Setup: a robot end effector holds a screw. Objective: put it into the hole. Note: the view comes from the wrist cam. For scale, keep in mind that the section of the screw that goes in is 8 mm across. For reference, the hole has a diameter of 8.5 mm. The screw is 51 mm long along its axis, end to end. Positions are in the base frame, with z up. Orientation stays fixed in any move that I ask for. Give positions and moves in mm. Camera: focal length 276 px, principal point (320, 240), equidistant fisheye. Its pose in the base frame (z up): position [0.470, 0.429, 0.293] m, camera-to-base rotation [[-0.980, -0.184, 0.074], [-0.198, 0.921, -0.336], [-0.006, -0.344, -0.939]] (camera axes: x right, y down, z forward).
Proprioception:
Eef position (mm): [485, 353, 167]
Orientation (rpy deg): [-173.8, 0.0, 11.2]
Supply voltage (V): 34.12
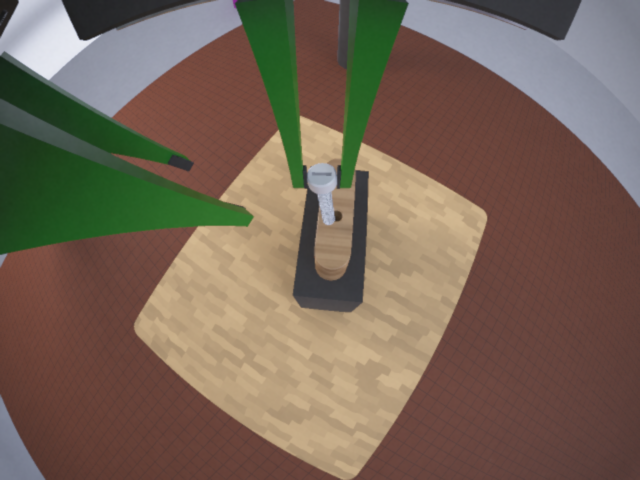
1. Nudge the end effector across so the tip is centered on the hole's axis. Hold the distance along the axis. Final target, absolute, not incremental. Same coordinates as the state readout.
[481, 347, 167]
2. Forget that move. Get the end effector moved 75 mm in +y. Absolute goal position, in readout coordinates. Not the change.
[485, 428, 167]
